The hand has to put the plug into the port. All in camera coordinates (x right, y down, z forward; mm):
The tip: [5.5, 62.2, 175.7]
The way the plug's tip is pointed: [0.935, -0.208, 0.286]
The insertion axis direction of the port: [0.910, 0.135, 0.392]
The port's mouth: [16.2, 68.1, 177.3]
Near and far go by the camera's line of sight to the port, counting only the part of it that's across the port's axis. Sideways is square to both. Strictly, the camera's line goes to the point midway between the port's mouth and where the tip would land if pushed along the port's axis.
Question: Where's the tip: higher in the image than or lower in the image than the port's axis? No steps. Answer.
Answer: higher
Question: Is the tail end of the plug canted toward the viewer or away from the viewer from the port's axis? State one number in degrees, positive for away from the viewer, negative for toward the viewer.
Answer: 13
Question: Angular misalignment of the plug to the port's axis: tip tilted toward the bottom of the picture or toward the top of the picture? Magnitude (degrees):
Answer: up, 17°
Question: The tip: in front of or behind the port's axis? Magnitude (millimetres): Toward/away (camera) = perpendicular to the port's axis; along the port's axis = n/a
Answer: behind, 1.2 mm
